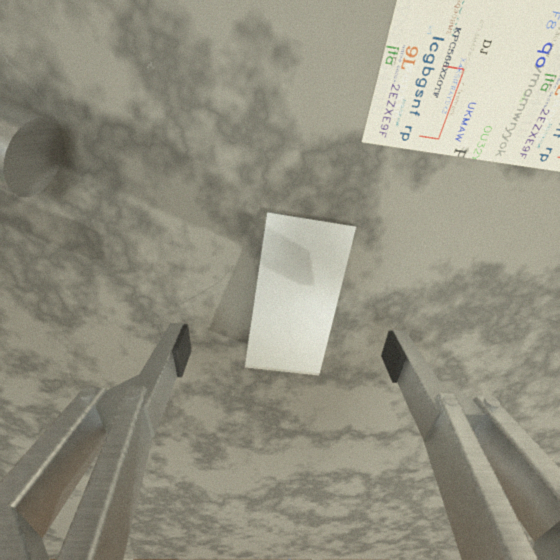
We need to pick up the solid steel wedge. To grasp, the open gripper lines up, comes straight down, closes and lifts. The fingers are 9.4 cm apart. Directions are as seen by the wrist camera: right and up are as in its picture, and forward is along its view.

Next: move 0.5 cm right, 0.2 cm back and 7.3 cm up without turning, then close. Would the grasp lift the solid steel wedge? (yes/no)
no

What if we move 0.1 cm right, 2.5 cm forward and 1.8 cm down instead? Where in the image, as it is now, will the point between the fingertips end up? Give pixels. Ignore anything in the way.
(288, 362)

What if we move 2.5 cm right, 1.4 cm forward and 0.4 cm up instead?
(335, 326)
